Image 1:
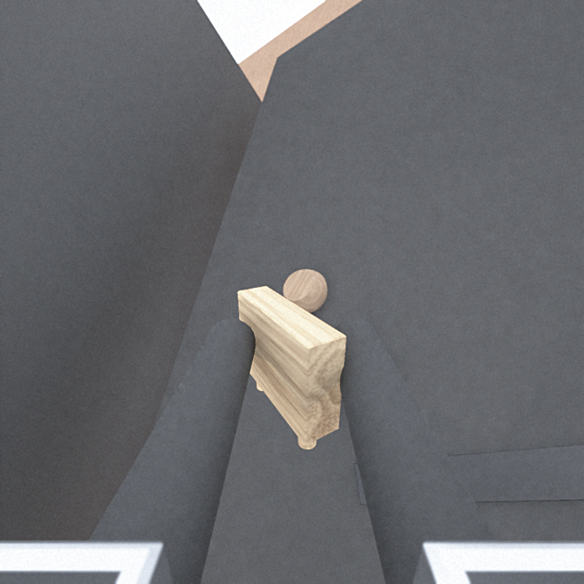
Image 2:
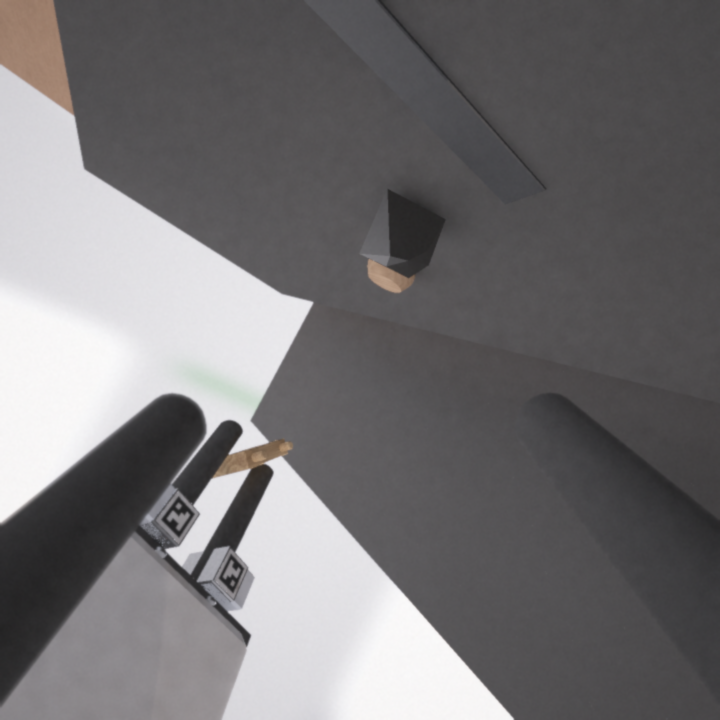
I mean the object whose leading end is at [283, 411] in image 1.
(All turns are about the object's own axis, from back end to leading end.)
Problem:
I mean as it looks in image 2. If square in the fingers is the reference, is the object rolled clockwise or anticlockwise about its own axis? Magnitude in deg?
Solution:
clockwise, 31 deg
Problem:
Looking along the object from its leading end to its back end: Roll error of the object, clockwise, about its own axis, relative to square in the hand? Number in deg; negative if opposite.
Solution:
31
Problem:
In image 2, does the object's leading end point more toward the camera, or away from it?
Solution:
toward
